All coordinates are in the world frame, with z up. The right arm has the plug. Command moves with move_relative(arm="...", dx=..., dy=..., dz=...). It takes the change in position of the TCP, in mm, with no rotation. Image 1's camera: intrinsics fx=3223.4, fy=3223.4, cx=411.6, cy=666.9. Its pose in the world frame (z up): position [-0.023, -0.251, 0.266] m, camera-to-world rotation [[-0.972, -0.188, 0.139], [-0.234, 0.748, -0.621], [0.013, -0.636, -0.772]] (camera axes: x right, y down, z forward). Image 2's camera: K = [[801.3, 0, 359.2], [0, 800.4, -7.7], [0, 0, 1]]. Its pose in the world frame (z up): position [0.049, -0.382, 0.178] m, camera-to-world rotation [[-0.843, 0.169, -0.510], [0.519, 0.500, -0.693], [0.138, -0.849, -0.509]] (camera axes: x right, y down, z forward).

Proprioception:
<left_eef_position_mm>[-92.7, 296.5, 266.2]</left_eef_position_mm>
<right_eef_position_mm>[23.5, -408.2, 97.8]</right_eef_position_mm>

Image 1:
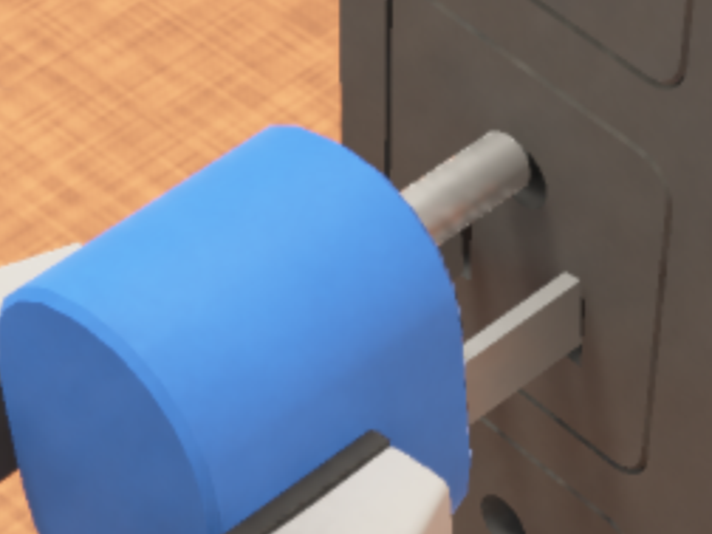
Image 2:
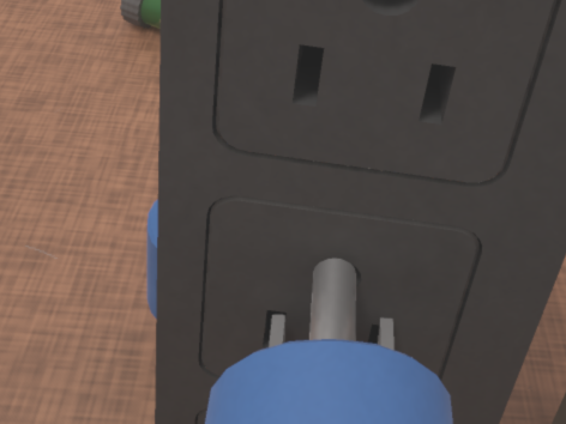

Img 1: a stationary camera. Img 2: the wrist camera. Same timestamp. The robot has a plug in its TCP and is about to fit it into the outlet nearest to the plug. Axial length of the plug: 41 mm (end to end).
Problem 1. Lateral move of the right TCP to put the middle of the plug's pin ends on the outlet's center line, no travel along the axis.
move_relative(arm="right", dx=0.1, dy=-0.1, dz=-2.1)

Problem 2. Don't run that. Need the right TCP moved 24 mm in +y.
move_relative(arm="right", dx=0.0, dy=24.0, dz=0.0)
